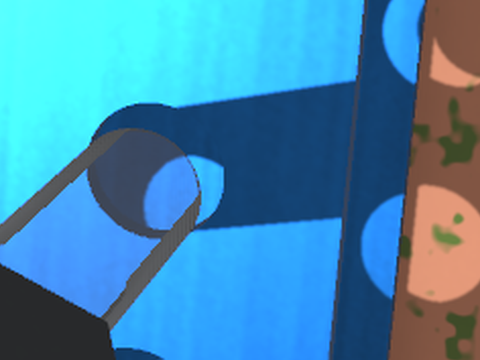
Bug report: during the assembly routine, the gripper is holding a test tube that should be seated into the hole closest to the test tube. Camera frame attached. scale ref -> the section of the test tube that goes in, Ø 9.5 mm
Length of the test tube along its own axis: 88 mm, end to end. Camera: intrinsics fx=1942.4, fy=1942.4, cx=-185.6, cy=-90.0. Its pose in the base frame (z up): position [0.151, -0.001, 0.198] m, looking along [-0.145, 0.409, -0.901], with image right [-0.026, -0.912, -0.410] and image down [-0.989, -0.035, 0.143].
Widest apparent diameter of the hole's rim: 144 px
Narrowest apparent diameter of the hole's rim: 130 px

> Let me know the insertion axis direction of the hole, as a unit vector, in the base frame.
[0.00, 0.00, -1.00]
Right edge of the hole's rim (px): [224, 179]
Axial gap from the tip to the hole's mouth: 4.2 mm
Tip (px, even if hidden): [140, 188]
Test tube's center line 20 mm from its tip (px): [59, 273]
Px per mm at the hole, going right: 13.2

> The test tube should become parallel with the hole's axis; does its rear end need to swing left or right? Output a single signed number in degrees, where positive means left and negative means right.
0
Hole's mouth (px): [153, 171]
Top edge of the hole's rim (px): [155, 102]
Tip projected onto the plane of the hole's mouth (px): [154, 173]
